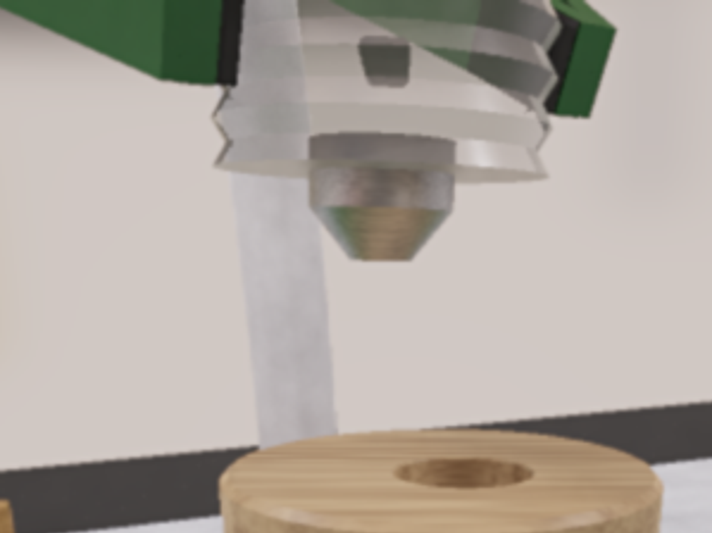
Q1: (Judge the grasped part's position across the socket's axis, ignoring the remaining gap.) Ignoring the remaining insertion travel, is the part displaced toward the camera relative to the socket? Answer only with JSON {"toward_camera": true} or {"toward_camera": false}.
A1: {"toward_camera": true}

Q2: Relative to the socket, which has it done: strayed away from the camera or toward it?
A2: toward

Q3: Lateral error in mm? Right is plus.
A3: -9 mm

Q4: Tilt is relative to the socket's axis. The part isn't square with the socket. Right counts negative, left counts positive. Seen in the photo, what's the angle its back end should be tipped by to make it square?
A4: 1.6°

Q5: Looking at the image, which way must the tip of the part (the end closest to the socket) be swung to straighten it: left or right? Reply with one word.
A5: right
